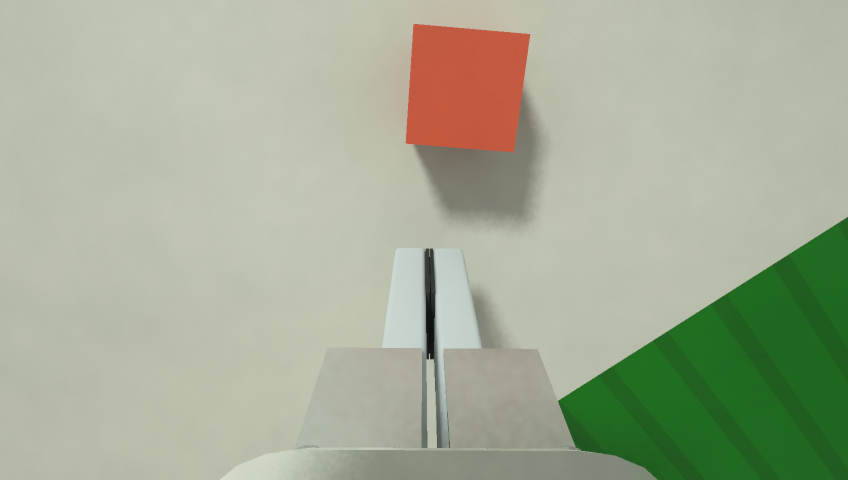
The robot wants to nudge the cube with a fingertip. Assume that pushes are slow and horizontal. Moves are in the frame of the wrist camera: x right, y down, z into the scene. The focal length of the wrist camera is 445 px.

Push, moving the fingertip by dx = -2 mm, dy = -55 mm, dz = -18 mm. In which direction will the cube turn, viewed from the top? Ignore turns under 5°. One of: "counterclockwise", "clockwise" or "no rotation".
clockwise
